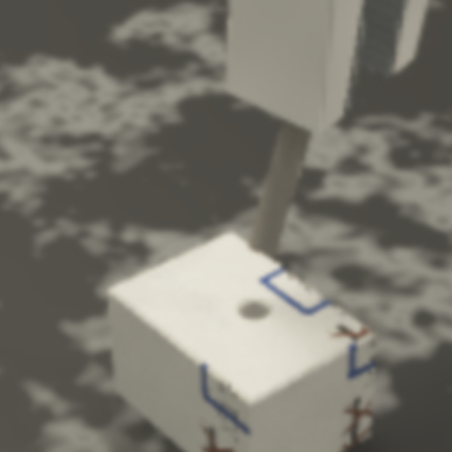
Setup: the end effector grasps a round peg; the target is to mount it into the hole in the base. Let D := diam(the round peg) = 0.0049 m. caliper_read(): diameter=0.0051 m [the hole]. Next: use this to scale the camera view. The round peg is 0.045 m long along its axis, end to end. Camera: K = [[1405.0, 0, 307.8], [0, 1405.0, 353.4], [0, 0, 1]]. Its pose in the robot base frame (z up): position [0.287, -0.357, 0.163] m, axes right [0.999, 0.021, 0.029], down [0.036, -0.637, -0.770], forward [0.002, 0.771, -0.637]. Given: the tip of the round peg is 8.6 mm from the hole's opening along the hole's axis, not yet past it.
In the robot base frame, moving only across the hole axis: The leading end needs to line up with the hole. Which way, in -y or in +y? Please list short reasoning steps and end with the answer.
Move right ≈ -1.0 mm, along [1.00, 0.04, 0.00]
Move away from the camera ≈ -3.8 mm, along [-0.04, 1.00, 0.00]
y: -1.0 × 0.04 + -3.8 × 1.0 = -3.8 mm
So: -y

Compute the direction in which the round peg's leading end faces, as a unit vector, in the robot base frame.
[-0.25, -0.44, -0.86]

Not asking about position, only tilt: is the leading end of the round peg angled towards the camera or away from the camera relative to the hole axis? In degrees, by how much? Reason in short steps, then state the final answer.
If it were straight, the round peg would be seen about 55° from end-on
It's seen about 81° from end-on
Its top leans 81 - 55 = 26° away from the camera, so its leading end points towards the camera
So: Towards, 26 deg

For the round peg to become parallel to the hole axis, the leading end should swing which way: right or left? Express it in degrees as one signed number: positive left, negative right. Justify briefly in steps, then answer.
Leading end at (260, 252)
20 mm back along its center line: (296, 132)
If it were straight, that would be at (261, 144)
The difference has a component of 35.3 px right
At about 6.45 px/mm, that's 35.3 / 6.45 = 5.5 mm
Its top leans asin(5.5 / 20) = 16° that way, so its leading end points left
So: -16

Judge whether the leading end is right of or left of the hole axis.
Right

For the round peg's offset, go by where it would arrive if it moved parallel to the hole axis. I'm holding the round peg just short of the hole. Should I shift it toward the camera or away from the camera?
I should shift it toward the camera.

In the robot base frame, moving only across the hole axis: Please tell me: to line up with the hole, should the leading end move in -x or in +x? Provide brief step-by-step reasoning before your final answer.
Move right ≈ -1.0 mm, along [1.00, 0.04, 0.00]
Move away from the camera ≈ -3.8 mm, along [-0.04, 1.00, 0.00]
x: -1.0 × 1.0 + -3.8 × -0.04 = -0.8 mm
So: -x
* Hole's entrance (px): (254, 308)
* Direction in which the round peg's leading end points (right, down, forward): [-0.29, 0.93, 0.21]
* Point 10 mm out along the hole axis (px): (254, 258)
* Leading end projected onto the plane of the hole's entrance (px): (260, 294)
